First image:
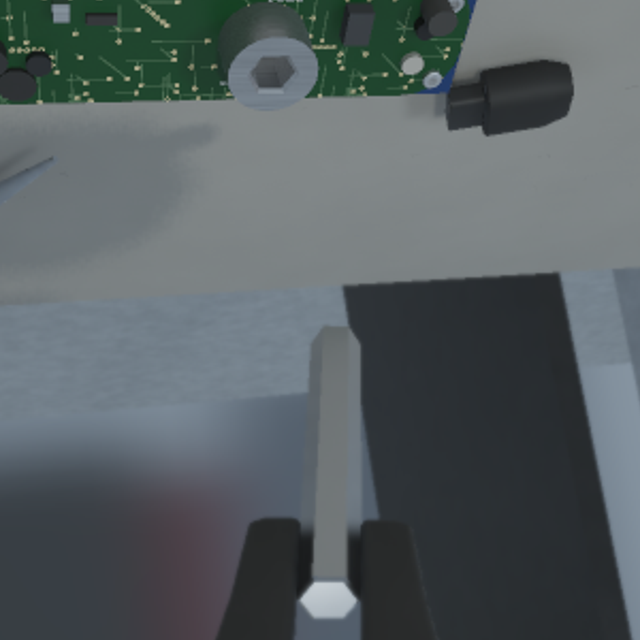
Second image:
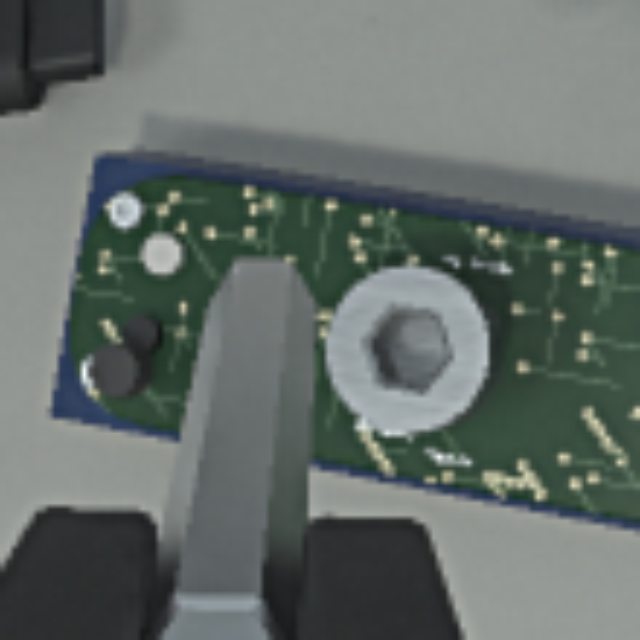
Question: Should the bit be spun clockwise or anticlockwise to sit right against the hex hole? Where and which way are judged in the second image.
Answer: clockwise

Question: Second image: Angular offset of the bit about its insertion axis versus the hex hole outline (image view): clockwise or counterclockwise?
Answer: counterclockwise

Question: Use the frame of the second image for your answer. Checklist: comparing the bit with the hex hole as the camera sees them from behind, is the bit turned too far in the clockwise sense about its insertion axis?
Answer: No

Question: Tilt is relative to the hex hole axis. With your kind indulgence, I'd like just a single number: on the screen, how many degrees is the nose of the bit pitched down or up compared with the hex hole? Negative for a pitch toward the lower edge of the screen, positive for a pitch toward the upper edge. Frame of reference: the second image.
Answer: +21°

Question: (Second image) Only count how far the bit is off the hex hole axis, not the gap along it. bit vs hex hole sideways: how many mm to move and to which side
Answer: 2.9 mm, left

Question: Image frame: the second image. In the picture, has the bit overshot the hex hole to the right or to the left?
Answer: It has overshot to the right.

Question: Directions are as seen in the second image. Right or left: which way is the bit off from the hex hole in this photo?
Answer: It's off to the right.

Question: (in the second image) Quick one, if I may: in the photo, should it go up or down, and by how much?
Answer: Down, 1.1 mm

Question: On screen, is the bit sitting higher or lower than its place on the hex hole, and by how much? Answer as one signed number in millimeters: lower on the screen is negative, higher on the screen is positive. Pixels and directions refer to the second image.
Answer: +1.1 mm

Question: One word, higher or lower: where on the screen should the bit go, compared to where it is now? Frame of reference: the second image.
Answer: lower

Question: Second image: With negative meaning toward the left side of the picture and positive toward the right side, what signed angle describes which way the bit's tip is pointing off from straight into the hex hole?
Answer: -13°
